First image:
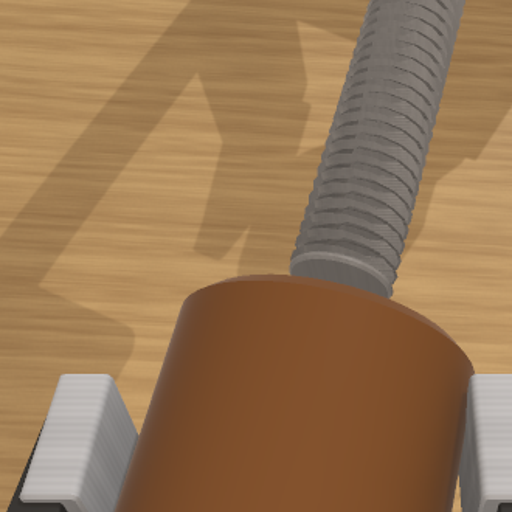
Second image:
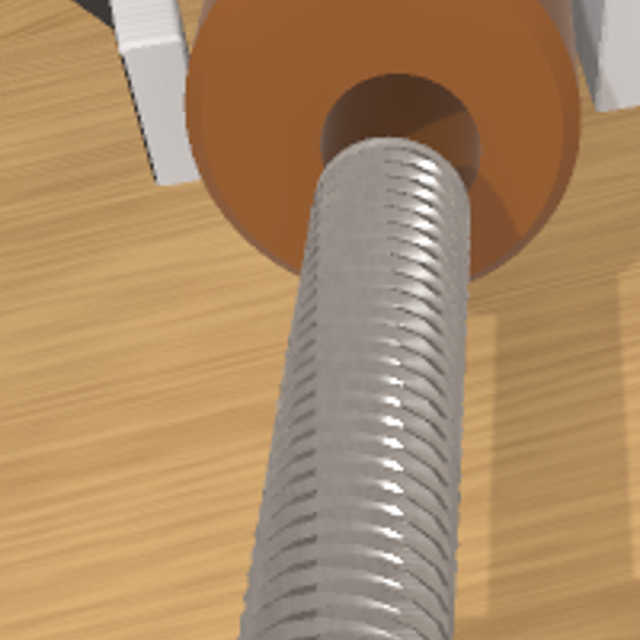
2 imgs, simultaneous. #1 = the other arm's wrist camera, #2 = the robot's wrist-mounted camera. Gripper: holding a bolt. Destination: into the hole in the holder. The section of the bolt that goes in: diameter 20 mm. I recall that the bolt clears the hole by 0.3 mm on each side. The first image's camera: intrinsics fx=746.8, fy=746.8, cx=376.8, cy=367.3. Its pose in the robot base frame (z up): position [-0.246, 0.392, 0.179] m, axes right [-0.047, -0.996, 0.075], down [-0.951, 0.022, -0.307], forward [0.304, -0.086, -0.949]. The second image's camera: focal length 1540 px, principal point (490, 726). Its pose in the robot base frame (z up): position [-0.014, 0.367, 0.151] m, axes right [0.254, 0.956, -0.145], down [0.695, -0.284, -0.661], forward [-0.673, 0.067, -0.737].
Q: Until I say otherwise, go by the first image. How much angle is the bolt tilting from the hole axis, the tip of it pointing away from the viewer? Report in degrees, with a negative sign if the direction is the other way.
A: 1
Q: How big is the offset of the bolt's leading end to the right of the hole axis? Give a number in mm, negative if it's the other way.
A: 0.9
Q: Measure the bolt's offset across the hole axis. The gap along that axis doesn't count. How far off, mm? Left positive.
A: -0.9 mm
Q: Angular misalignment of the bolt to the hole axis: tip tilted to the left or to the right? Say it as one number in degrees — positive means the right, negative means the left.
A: -1
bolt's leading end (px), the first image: (339, 284)
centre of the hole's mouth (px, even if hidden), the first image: (319, 342)
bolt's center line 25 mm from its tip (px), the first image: (370, 171)
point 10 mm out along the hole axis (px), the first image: (332, 292)
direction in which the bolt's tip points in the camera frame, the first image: [-0.23, 0.92, -0.33]
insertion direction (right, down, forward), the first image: [-0.20, 0.92, -0.34]
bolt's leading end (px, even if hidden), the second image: (392, 207)
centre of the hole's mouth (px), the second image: (400, 151)
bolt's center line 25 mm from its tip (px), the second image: (379, 326)
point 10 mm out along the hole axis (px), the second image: (398, 193)
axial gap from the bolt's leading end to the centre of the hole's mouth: 12.1 mm
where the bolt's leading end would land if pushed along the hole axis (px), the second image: (395, 156)
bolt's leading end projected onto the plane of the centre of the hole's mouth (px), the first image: (324, 345)
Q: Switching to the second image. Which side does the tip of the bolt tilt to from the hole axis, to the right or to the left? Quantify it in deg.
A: right, 2 degrees
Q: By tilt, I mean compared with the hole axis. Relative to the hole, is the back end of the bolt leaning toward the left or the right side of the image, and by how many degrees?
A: Toward the left side, 2 degrees
